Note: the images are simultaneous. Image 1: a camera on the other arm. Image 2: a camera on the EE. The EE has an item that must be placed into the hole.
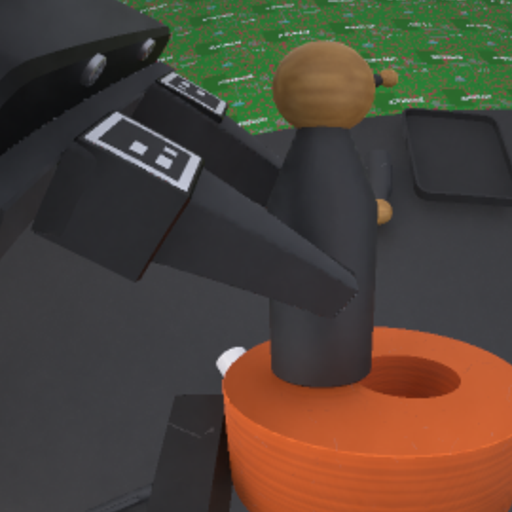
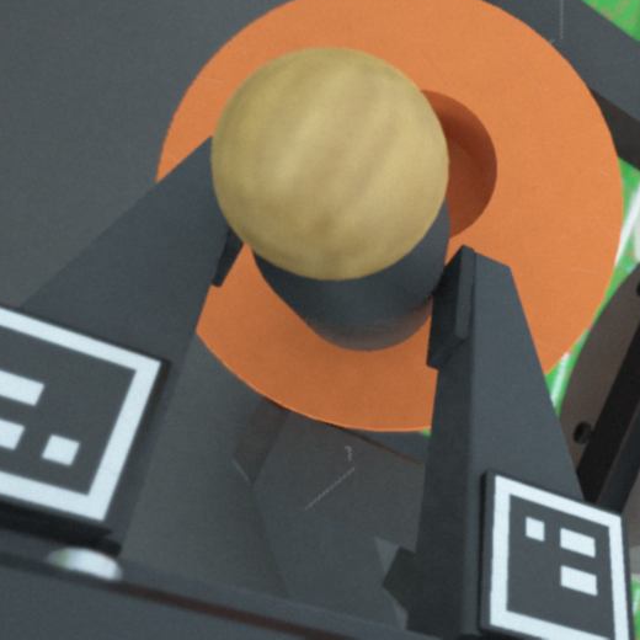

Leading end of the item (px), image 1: (321, 368)
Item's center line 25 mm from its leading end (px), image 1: (322, 256)
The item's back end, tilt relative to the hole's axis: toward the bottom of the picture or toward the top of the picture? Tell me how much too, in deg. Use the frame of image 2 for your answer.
0°
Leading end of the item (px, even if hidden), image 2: (366, 278)
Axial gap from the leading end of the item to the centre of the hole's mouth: 2 mm
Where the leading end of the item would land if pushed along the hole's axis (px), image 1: (321, 374)
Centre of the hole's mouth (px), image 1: (406, 374)
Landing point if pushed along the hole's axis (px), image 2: (367, 279)
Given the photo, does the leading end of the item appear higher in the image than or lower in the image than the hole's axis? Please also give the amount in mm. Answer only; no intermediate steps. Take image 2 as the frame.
Lower, 18 mm
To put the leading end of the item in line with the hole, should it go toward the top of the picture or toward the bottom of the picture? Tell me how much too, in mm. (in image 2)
Up, 18 mm
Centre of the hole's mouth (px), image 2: (417, 166)
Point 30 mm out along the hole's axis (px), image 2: (418, 97)
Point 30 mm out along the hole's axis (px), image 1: (415, 242)
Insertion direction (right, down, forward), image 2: [-0.13, 0.16, 0.98]
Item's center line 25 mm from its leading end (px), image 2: (356, 244)
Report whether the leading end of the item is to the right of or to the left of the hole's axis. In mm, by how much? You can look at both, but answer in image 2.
Left, 7 mm
